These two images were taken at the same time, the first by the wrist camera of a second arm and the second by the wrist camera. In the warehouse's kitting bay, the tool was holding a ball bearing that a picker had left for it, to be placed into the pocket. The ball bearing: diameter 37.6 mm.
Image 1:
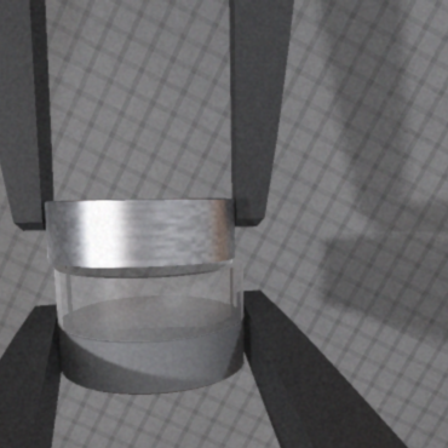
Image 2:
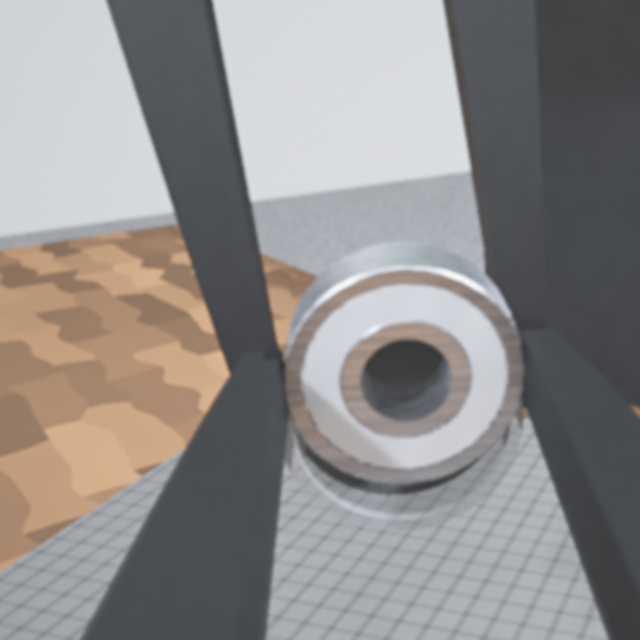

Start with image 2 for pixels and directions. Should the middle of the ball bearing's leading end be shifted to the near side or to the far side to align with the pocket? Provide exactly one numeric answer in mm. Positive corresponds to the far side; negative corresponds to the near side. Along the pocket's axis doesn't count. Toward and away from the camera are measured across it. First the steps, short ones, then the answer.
Image 2: leading end at [402, 349], pocket at [404, 424]
Image 1: leading end at [142, 258], pocket at [149, 262]
Let g be the gap along the axis, d the offset away from image 2's camera, and s the offset to the right in image 2
s ≈ 1.7 mm
In image 2 it looks -12.3 mm out along the axis: 0.43 g + 0.9 d - 0.01 s = -12.3
In image 1 it looks 0.8 mm out along the axis: 0.99 g + 0.15 d = 0.8
Solving: g = 3.1 mm, d = -15.1 mm
Answer: 15.1

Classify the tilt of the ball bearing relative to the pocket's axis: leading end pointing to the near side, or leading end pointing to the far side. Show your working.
Leading end at [402, 349]
10 mm back along its center line: [406, 375]
If it were straight, that would be at [406, 372]
The difference has a component of 3.8 px to the far side
At about 5.9 px/mm, that's 3.8 / 5.9 = 0.6 mm
Its tail end leans asin(0.6 / 10) = 3° that way, so its leading end points to the near side
Answer: Near side

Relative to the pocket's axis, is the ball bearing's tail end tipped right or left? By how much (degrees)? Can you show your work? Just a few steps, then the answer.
Leading end at [402, 349]
10 mm back along its center line: [406, 375]
If it were straight, that would be at [406, 372]
The difference has a component of 0.9 px left
At about 6.43 px/mm, that's 0.9 / 6.43 = 0.1 mm
Its tail end leans asin(0.1 / 10) = 1° that way, so its leading end points right
Answer: 1 deg left
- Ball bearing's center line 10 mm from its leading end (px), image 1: [141, 208]
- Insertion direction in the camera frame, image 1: [0.02, 0.98, 0.19]
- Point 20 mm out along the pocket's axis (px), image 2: [412, 480]
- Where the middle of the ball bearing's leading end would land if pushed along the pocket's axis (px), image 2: [401, 342]
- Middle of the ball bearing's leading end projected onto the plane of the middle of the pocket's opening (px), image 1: [143, 273]
